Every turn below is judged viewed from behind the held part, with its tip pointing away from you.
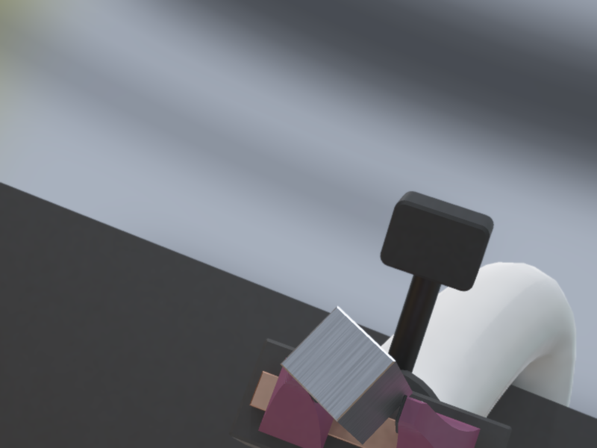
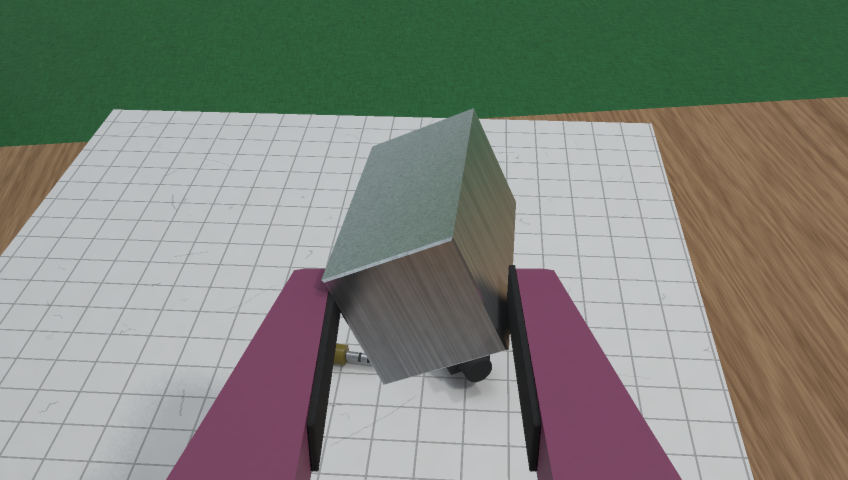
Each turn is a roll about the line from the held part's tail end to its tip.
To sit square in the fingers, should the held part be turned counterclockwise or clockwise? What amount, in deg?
clockwise, 25°
